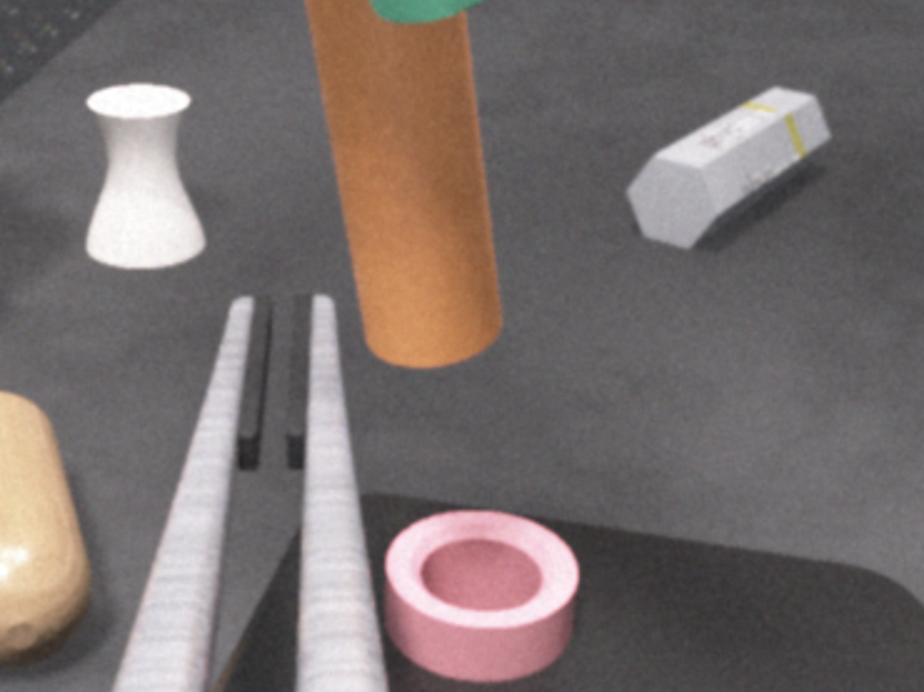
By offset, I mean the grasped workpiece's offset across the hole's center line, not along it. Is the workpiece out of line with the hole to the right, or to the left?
left
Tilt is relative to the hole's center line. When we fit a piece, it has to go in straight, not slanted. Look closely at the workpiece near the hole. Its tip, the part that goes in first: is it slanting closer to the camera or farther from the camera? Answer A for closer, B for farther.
B
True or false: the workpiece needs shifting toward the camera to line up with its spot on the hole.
False
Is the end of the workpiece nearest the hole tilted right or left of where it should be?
right
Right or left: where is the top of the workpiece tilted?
left
